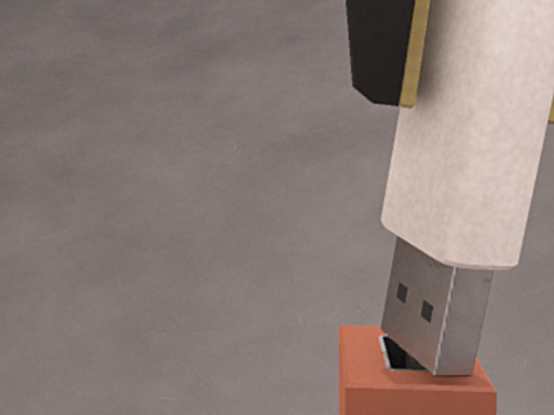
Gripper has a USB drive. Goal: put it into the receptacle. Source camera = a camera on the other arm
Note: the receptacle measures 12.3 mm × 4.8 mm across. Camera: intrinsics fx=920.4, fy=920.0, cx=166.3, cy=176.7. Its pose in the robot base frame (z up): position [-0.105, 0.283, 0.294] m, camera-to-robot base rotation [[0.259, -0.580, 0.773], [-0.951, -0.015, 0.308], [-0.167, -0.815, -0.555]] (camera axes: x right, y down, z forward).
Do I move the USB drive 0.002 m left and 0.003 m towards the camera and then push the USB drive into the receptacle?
No. That move goes the wrong way. Swing the USB drive's back end 9 degrees left and 4 degrees away from the camera, pivoting on its leading end. Twist it 23 degrees clockwise, as seen from its back end. Move the USB drive 0.002 m left and 0.003 m away from the camera. Then slide it straight in.

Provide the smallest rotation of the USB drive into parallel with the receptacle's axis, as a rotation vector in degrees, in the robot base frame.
[-8, 3, 5]

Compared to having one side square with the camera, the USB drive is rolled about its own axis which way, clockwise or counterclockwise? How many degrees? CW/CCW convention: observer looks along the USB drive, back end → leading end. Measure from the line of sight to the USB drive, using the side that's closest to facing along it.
33 degrees counterclockwise

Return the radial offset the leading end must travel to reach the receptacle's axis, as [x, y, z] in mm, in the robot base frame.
[3.0, 1.8, -1.7]

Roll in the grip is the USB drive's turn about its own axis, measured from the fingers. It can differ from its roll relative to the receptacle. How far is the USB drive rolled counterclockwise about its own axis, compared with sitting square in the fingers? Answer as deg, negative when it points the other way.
23

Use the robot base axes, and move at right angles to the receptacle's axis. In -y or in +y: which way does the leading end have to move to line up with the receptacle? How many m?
0.002 m +y

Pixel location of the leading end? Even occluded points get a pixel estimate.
(423, 352)

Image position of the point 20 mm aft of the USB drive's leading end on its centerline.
(458, 170)

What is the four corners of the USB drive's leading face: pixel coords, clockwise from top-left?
(379, 330), (414, 330), (473, 377), (433, 377)

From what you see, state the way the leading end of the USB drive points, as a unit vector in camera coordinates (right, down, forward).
[-0.12, 0.97, 0.22]

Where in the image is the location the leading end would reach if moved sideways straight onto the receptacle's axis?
(408, 342)

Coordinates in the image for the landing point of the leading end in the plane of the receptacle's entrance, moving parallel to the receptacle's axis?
(423, 363)
